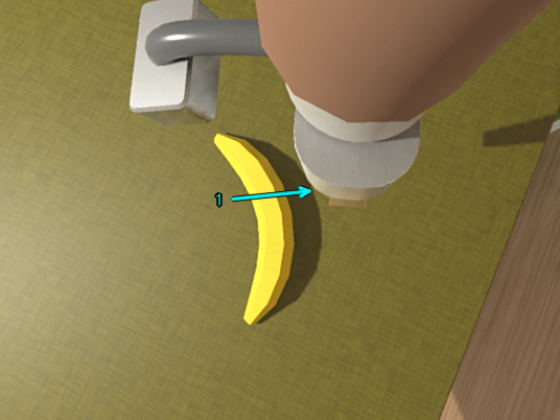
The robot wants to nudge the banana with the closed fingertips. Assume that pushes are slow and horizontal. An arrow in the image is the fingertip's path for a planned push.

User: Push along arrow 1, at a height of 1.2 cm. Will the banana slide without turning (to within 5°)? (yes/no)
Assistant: no
